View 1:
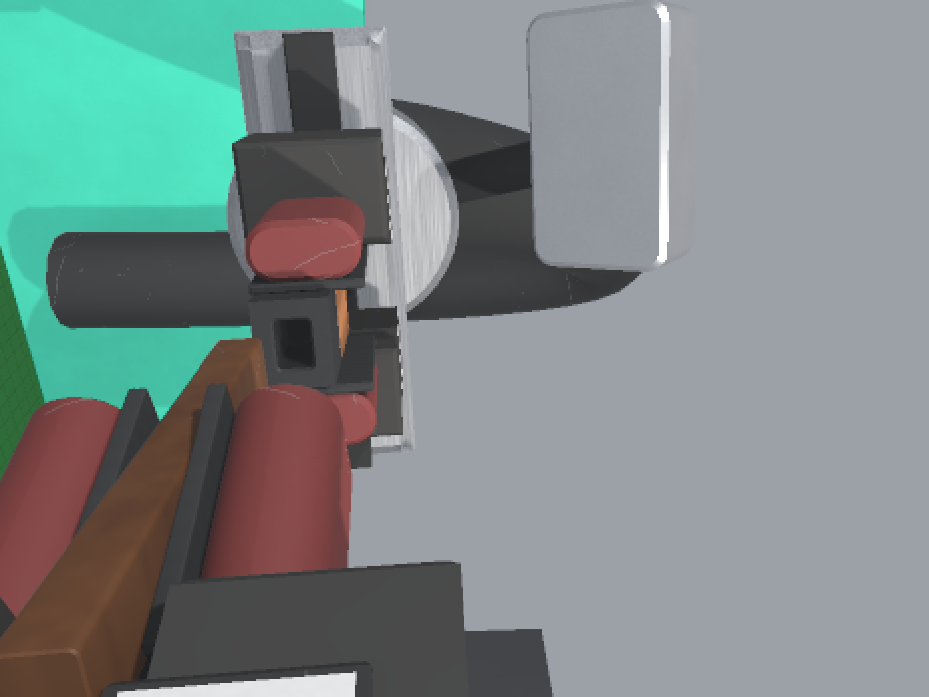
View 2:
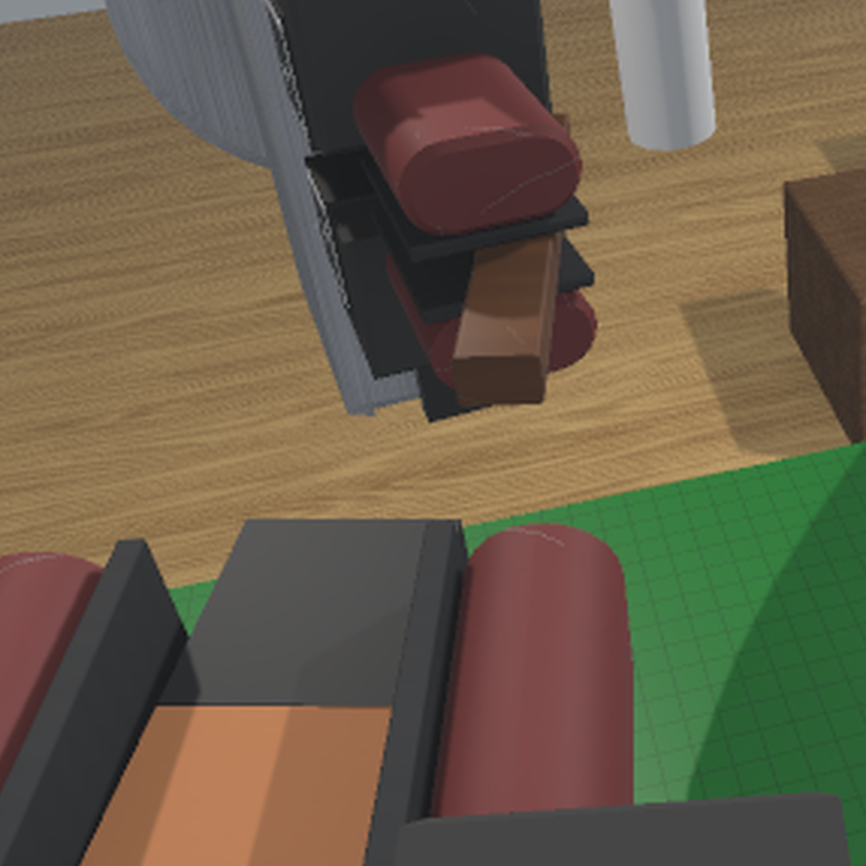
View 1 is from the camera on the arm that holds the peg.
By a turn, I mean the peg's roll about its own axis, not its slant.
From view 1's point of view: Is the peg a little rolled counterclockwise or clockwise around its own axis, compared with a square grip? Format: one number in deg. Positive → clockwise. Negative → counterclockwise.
-1
